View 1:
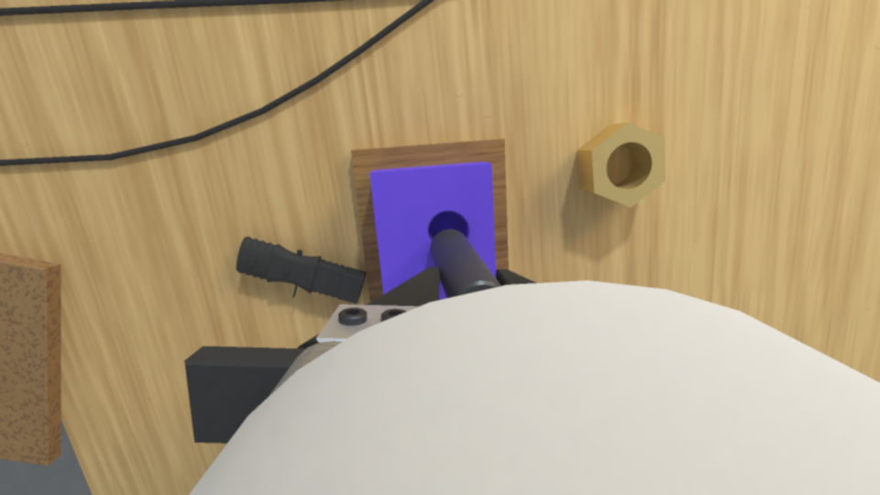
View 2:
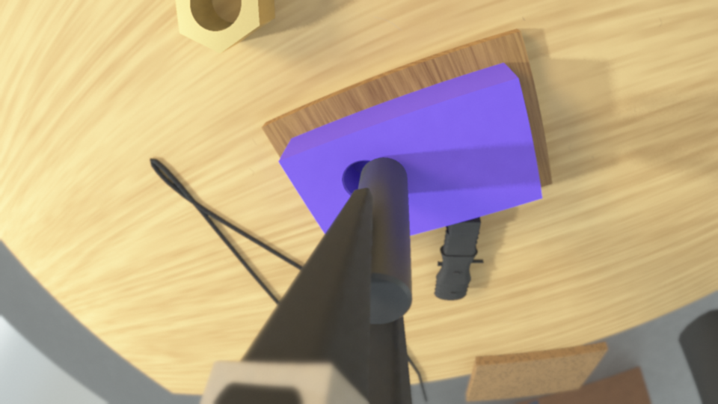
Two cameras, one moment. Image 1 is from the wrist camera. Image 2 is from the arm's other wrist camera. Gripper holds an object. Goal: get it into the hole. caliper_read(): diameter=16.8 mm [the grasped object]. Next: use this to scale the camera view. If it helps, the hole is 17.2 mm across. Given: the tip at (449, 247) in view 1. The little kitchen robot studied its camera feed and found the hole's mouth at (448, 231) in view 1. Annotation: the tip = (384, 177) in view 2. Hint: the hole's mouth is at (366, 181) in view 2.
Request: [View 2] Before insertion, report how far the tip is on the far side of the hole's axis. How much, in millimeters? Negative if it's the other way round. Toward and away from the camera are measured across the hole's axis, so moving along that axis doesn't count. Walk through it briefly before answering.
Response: View 2: tip at (384, 177), hole at (366, 181)
View 1: tip at (449, 247), hole at (448, 231)
Let g be the gap along the axis, d the offset away from view 2's camera, and s the offset to the right in view 2
s ≈ 6.0 mm
In view 2 it looks -2.4 mm out along the axis: 0.56 g + 0.83 d - 0.03 s = -2.4
In view 1 it looks 6.7 mm out along the axis: 0.22 g - 0.66 d + 0.72 s = 6.7
Solving: g = 0.9 mm, d = -3.3 mm
Answer: -3.3
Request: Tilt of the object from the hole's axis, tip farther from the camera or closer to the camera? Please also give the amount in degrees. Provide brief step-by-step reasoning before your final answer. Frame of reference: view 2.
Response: If it were straight, the object would be seen about 33° from end-on
It's seen about 27° from end-on
Its tail end leans 33 - 27 = 6° closer to the camera, so its tip points farther from the camera
Answer: farther, 6°
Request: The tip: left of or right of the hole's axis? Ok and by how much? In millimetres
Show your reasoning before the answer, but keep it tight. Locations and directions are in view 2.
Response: Tip at (384, 177), hole at (366, 181)
Gap along the axis ≈ 0.9 mm
Pushed straight in, it lands at (384, 176)
Its miss has a component of 16.6 px right
Scale that way ≈ 2.75 px/mm
Offset = 16.6 / 2.75 = 6.0 mm
Answer: right, 6.0 mm
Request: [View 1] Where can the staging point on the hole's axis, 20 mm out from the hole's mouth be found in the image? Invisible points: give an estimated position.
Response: (451, 242)
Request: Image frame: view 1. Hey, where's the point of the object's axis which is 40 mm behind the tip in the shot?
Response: (467, 282)
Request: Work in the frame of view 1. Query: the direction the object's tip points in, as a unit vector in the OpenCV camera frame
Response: [-0.13, -0.29, 0.95]
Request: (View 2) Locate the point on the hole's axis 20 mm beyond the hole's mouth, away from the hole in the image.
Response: (361, 215)
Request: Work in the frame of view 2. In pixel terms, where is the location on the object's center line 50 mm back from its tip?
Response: (377, 272)
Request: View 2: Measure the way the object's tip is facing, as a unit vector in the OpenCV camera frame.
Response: [0.08, -0.52, 0.85]
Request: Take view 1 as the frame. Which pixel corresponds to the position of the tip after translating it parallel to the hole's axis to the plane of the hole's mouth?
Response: (449, 247)
